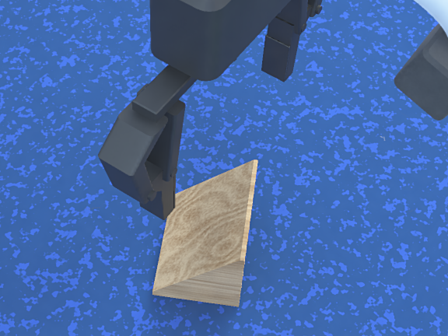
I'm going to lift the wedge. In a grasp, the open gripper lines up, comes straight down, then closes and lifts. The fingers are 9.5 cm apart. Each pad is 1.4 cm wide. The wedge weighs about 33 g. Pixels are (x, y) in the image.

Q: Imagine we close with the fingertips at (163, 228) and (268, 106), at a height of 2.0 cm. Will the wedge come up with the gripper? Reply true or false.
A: false
